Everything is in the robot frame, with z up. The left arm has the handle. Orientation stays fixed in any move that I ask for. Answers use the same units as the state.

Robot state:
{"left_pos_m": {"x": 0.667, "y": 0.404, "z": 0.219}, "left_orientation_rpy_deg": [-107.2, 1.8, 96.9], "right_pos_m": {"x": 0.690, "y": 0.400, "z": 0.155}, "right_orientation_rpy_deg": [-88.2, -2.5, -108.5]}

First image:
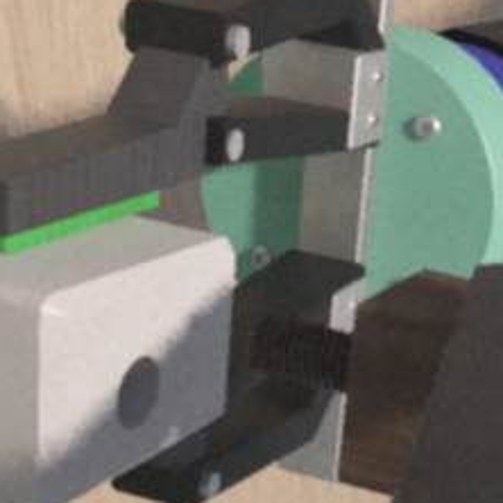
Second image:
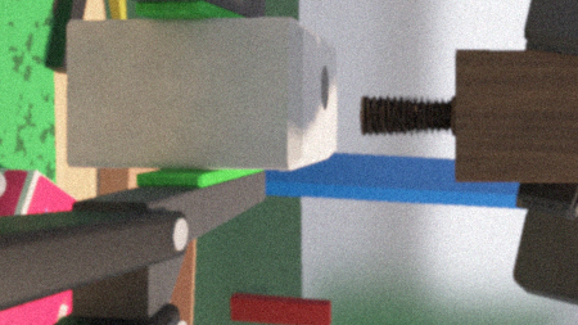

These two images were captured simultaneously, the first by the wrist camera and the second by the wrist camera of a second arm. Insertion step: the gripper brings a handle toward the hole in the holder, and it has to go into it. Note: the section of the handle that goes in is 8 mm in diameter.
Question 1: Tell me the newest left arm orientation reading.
[-107.2, 1.8, 96.9]
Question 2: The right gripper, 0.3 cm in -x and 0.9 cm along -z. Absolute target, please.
{"x": 0.687, "y": 0.400, "z": 0.146}
